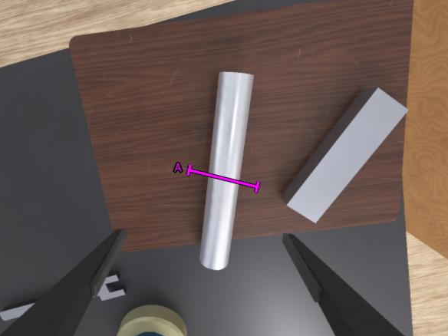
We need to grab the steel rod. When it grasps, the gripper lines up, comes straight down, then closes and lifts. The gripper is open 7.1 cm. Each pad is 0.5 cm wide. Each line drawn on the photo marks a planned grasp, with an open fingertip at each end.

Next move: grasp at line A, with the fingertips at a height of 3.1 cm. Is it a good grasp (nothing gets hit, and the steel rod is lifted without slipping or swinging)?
No.
